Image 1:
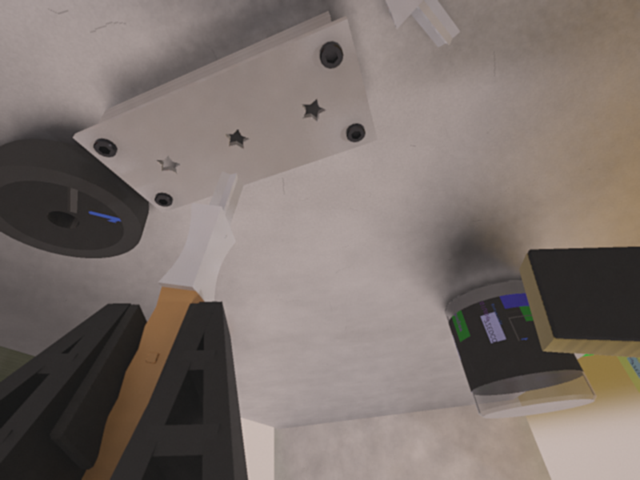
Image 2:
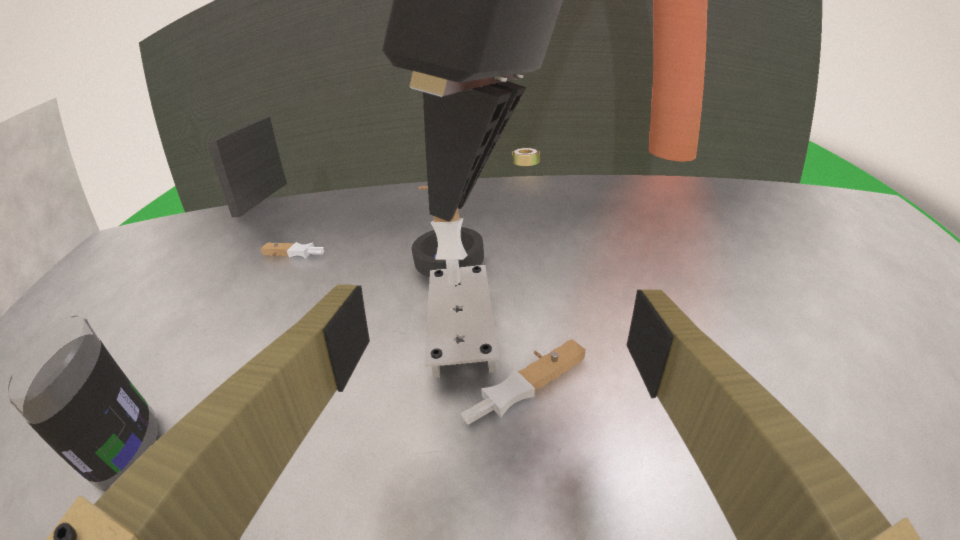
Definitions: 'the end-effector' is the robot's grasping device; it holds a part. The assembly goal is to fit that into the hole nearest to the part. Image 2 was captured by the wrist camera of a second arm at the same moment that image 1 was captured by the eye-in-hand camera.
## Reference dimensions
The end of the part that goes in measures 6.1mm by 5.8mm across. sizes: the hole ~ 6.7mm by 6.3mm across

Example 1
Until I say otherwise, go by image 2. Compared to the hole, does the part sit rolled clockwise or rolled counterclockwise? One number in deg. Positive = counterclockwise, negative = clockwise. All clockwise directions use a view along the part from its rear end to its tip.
-20

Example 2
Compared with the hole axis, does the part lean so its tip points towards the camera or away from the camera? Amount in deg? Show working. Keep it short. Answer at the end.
If it were straight, the part would be seen about 55° from end-on
It's seen about 68° from end-on
Its rear end leans 68 - 55 = 13° away from the camera, so its tip points towards the camera
So: towards, 13°

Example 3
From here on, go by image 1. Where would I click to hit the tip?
(231, 179)

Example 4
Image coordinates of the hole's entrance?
(236, 139)

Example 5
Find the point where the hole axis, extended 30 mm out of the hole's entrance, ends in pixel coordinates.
(227, 221)

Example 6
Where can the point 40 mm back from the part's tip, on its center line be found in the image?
(174, 336)

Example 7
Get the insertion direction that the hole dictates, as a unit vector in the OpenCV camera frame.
[-0.08, -0.80, 0.59]

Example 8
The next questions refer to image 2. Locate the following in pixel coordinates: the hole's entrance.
(458, 308)

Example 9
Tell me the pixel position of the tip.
(454, 283)

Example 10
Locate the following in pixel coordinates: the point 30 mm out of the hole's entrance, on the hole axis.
(451, 260)

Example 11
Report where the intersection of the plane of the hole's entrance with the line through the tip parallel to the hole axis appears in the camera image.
(458, 308)

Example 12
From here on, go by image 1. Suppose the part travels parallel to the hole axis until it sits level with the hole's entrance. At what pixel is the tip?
(236, 139)
